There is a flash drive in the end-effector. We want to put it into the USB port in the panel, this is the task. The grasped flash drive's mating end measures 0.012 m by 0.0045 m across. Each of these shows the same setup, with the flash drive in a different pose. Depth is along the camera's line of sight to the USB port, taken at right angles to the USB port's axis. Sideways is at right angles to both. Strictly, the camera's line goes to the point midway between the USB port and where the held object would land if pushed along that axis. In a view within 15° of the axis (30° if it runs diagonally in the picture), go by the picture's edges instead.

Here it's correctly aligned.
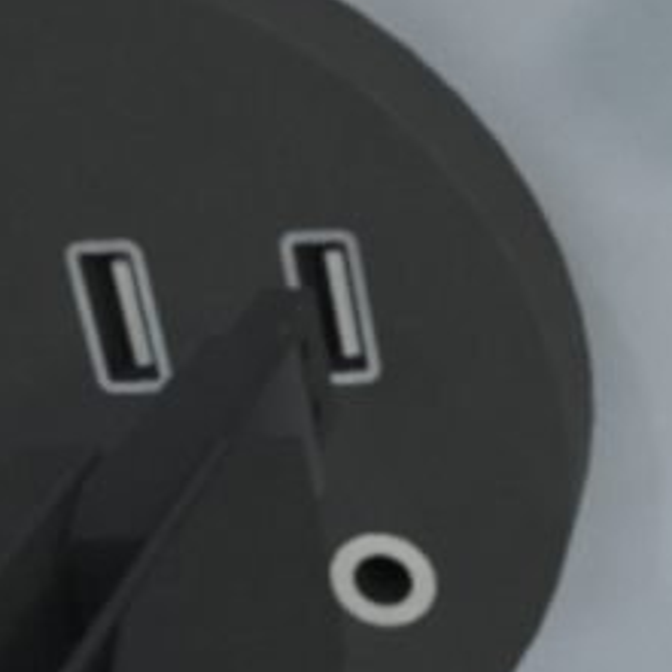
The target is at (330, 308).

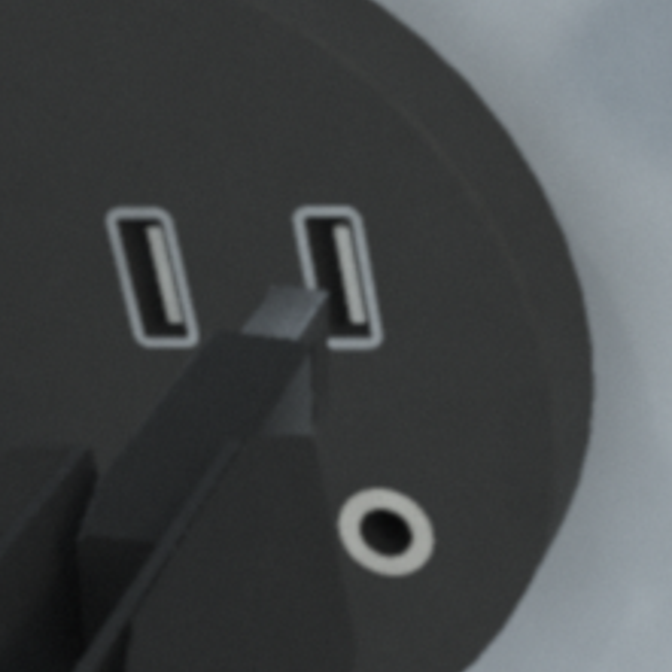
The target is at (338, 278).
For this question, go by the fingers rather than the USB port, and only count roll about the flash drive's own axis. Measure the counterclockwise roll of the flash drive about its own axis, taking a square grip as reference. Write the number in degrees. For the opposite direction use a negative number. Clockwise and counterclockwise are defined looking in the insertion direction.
-10
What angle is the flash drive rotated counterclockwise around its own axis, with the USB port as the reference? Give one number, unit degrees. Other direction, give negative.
-10
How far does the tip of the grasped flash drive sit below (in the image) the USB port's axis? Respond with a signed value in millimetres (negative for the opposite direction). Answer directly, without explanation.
-3.1
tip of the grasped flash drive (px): (301, 354)
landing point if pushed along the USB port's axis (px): (398, 251)
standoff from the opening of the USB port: 24.6 mm

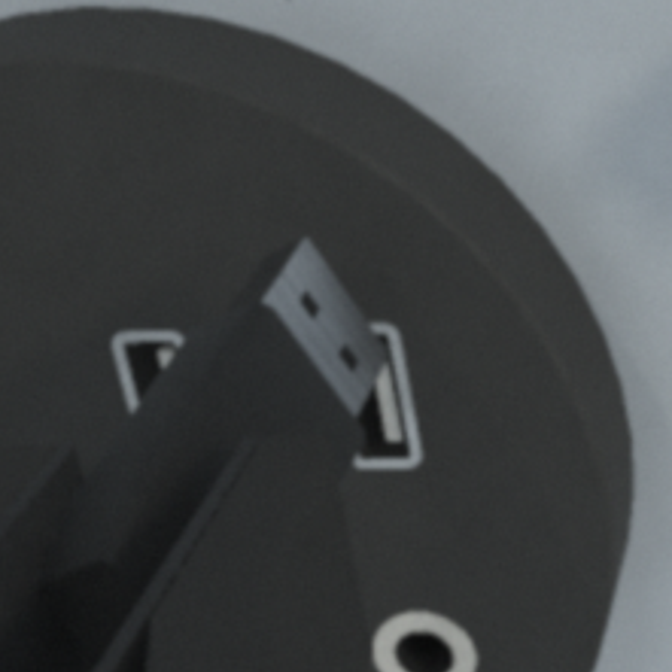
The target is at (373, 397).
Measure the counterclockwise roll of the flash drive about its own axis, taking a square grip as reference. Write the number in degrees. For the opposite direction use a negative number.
24
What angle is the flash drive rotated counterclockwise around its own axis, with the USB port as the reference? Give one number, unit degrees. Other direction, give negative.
23
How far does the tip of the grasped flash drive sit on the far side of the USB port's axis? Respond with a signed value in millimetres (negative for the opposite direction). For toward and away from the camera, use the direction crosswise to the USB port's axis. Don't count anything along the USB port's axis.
-9.9
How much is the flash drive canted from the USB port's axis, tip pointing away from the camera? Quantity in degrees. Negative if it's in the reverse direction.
-7
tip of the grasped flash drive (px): (328, 305)
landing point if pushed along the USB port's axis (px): (351, 269)
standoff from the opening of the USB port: 7.5 mm

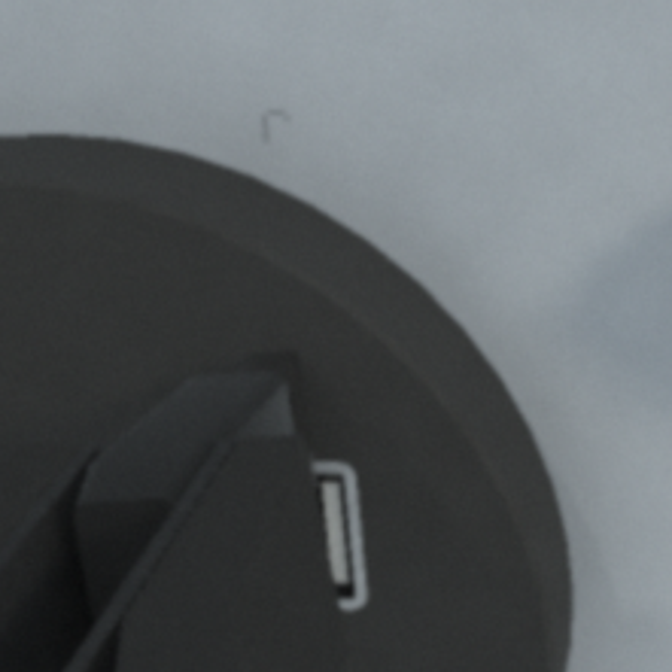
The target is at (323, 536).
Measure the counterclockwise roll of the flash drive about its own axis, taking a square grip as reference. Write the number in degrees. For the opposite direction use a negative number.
0
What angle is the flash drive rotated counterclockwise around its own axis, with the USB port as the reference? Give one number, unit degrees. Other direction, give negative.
4
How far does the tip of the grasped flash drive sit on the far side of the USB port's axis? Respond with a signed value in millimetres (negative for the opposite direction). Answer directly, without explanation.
-8.2
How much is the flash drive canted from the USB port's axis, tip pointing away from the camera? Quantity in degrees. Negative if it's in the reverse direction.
8
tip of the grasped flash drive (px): (281, 421)
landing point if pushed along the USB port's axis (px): (284, 417)
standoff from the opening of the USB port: 1.0 mm
